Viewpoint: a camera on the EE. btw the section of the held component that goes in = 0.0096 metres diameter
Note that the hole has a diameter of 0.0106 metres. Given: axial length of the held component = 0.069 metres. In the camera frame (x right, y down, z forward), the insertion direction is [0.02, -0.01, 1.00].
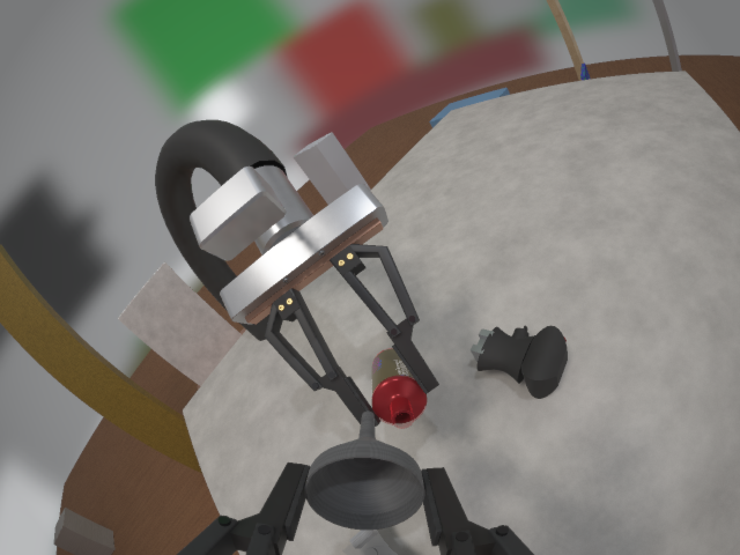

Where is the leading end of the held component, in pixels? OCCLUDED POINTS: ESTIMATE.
[367, 416]
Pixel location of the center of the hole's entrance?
[403, 419]
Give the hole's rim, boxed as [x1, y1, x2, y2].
[394, 412, 411, 426]
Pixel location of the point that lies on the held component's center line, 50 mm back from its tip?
[365, 470]
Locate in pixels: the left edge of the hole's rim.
[394, 420]
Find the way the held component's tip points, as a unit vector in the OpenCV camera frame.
[0.03, -0.10, 0.99]
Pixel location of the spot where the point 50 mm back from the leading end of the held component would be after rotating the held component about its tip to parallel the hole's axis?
[366, 462]
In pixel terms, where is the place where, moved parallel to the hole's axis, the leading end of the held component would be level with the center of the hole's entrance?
[368, 415]
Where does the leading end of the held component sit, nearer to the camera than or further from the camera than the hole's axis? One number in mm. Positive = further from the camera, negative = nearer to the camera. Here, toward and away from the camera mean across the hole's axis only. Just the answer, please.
-6
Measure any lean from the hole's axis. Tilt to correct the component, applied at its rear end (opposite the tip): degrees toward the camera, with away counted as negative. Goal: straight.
5°
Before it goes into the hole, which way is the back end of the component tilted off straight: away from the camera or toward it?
The back end is tilted 5° away from the camera.
